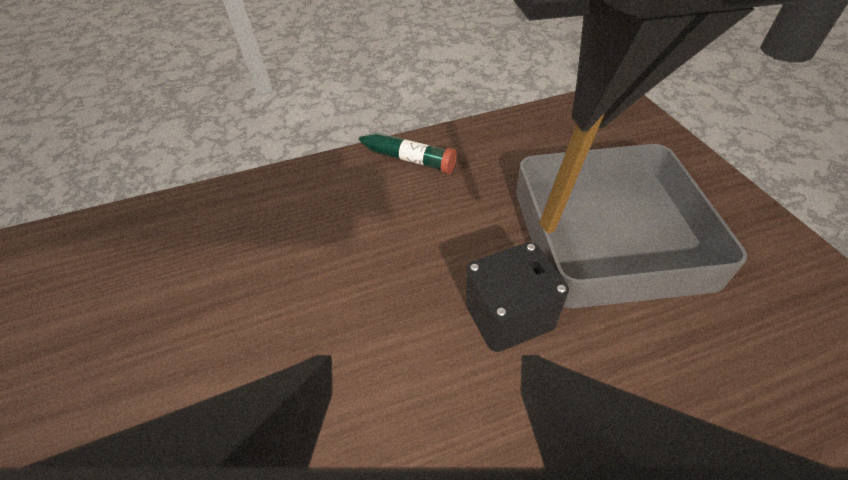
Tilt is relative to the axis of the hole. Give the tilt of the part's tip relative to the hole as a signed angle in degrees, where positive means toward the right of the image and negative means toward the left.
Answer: -6°
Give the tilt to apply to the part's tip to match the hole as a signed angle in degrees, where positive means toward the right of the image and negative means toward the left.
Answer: +6°
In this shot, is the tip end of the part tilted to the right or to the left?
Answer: It's tilted to the left.
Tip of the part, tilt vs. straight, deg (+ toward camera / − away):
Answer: 5°
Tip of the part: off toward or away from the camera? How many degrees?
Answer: Toward, 5°
